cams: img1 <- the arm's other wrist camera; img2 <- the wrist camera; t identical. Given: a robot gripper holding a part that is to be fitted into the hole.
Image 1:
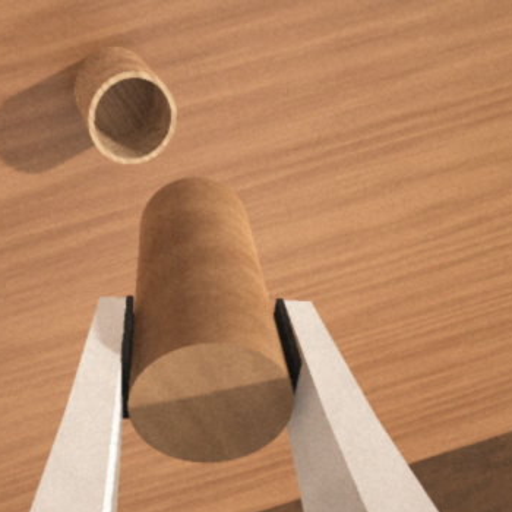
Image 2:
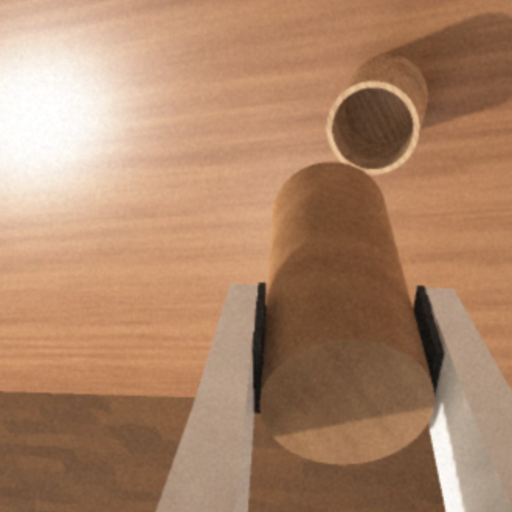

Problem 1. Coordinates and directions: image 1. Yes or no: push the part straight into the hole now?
No. Tilt the part's tail end 14° to the right, pivoting on its tip. Shift the part 4.5 mm toward the top of the picture. Then push it straight in.
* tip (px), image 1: [193, 229]
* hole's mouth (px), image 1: [133, 119]
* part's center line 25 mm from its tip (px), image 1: [197, 274]
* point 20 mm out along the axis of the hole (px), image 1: [144, 136]
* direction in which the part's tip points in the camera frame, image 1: [0.02, -0.62, 0.78]
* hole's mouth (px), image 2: [372, 129]
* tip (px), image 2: [328, 216]
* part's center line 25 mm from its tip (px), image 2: [333, 264]
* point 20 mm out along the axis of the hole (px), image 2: [364, 148]
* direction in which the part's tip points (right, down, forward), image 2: [0.02, -0.62, 0.78]
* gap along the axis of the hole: 85.5 mm
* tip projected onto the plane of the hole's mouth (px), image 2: [373, 118]
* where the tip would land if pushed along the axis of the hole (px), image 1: [132, 131]
